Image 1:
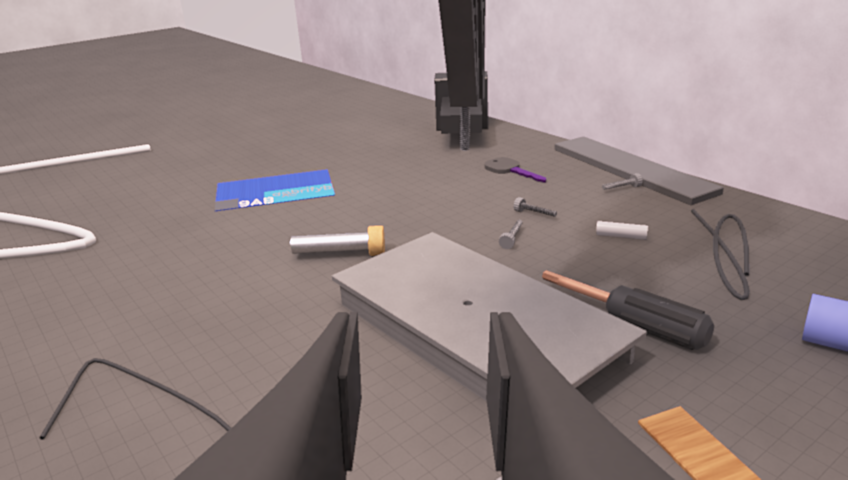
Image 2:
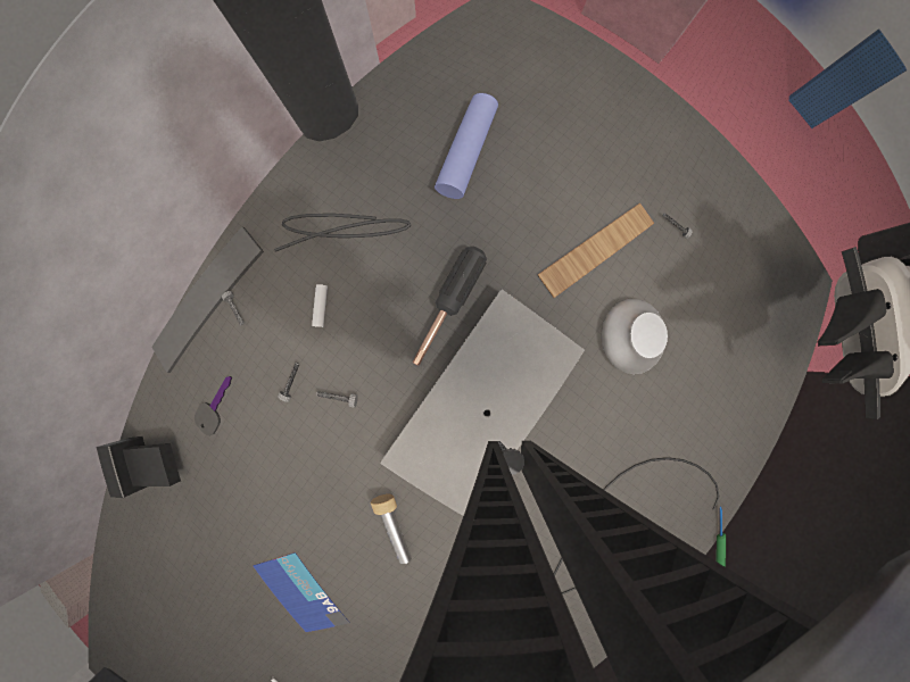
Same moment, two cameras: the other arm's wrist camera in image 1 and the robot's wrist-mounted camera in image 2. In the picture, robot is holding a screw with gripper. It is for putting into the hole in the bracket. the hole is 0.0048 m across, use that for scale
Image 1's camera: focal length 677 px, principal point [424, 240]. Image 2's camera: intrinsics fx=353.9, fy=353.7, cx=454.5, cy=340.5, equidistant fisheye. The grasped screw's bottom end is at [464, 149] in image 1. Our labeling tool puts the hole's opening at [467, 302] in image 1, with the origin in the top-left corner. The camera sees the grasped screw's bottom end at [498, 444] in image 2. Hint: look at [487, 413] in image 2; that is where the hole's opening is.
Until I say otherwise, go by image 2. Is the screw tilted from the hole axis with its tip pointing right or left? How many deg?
Left, 2 degrees
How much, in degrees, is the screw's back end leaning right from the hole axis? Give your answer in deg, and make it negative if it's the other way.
2
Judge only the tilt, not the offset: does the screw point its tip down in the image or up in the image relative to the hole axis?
Down
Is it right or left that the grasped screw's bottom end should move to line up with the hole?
Right
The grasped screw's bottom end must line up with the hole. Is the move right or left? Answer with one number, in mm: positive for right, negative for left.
3.5
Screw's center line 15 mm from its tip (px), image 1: [465, 116]
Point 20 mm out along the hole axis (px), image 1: [466, 265]
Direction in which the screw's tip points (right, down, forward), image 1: [0.02, 0.87, 0.49]
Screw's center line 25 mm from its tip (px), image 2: [509, 459]
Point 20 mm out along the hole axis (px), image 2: [490, 419]
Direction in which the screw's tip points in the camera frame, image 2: [-0.06, 0.06, 1.00]
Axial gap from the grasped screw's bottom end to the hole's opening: 75.9 mm
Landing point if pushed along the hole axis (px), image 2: [481, 414]
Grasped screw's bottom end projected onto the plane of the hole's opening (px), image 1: [468, 298]
